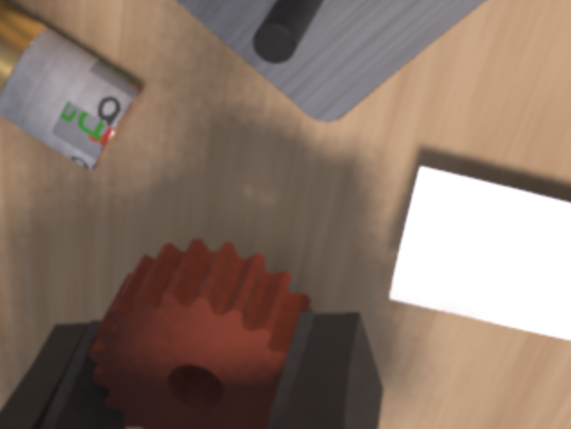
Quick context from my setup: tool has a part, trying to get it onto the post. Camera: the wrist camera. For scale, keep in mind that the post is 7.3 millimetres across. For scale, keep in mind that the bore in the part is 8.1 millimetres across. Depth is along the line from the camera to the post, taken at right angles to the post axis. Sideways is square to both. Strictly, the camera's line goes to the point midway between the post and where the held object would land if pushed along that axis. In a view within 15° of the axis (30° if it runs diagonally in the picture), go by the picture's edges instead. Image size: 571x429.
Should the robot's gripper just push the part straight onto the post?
No. Swing the part's back end 6 deg further from the camera, pivoting on its leading end. Move the part 11.3 mm to the left and 20.5 mm nearer to the camera. Then push it straight on.
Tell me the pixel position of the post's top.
x=273, y=45
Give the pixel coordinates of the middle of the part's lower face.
x=219, y=329
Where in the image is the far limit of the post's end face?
x=265, y=60
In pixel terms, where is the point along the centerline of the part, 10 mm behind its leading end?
x=200, y=376
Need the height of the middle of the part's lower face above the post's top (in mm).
40.2 mm
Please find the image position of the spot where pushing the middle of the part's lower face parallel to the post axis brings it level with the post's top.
x=286, y=165
